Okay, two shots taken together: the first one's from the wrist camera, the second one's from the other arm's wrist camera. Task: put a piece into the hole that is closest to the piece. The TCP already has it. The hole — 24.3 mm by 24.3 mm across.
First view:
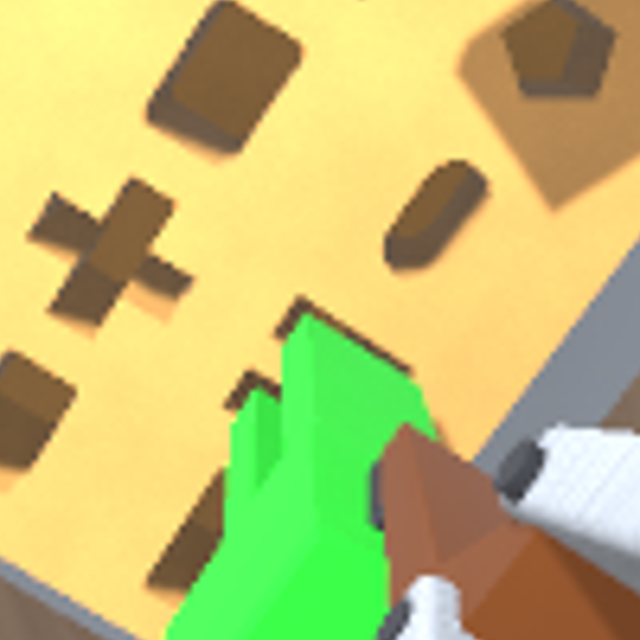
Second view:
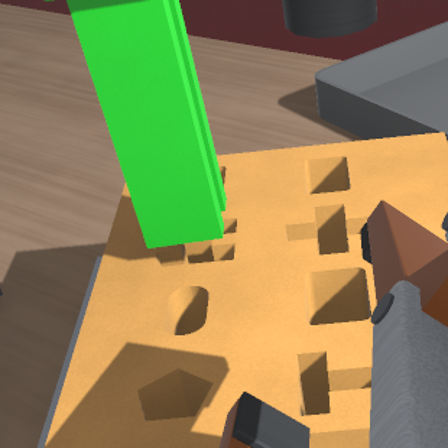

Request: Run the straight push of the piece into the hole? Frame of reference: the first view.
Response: Not yet. Swing the piece's back end 3 degrees to the left, pivoting on its leading end. Shift the piece 1 mm to the left. Then guide it straight in.
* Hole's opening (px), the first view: (318, 388)
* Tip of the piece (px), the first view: (325, 403)
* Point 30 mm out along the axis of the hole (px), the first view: (315, 446)
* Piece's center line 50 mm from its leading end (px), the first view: (338, 516)
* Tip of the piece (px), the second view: (188, 222)
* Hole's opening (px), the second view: (196, 241)
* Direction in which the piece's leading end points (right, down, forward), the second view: [0.14, 0.75, 0.65]
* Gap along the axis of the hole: 7 mm
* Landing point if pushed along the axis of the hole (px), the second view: (192, 242)
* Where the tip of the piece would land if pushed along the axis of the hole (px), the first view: (326, 391)
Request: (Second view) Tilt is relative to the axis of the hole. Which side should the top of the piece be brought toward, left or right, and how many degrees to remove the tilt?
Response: Right, 3°
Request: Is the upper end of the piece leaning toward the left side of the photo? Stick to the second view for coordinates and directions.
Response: Yes
